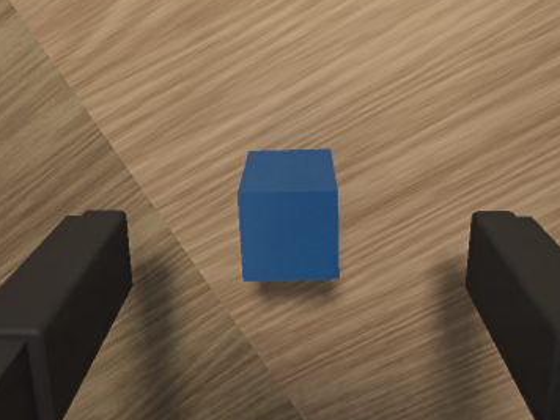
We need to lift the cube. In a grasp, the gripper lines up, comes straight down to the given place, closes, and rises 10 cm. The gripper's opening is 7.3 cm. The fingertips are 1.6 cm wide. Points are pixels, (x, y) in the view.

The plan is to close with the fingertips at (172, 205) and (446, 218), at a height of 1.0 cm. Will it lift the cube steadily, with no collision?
Yes
